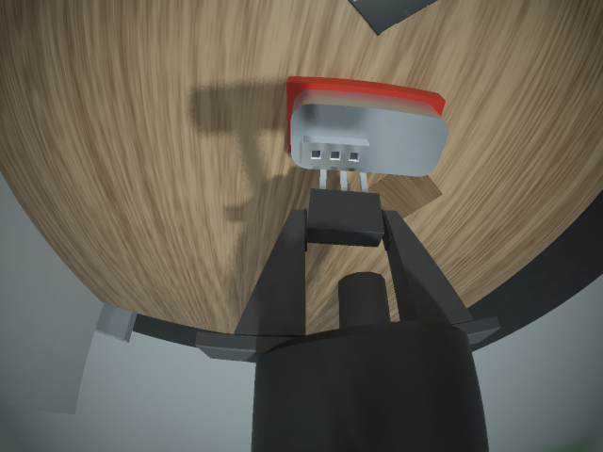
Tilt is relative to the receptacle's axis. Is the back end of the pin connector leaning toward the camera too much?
No
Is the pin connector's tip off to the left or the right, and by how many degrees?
The right, 3.4°
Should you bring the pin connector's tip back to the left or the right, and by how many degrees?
The left, 3.4°
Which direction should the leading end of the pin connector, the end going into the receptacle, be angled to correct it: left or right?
left
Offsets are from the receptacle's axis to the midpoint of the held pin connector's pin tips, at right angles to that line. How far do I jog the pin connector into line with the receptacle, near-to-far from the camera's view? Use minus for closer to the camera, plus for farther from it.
-6.3 mm
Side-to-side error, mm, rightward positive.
3.5 mm
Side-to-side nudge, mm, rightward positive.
-3.5 mm
